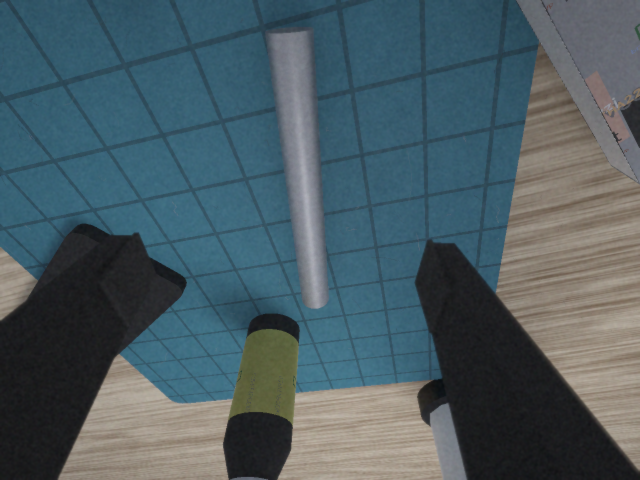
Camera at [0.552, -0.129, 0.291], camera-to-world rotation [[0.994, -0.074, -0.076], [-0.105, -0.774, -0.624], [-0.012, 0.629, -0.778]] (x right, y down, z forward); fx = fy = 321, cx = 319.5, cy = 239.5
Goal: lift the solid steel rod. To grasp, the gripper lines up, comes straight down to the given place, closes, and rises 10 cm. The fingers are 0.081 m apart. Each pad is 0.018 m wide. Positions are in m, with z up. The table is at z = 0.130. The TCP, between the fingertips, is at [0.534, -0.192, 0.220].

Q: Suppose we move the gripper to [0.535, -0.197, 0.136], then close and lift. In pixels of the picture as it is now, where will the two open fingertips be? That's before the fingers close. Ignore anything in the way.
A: [226, 154] and [384, 158]

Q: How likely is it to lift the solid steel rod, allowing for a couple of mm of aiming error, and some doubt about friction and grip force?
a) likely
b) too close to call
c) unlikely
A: a

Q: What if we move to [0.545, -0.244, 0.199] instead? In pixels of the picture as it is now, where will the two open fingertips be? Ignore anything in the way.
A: [243, 309] and [423, 313]

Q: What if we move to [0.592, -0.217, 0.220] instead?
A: [346, 299] and [587, 305]

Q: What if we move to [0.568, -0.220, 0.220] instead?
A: [277, 310] and [510, 315]

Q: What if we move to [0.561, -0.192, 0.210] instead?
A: [244, 227] and [499, 233]
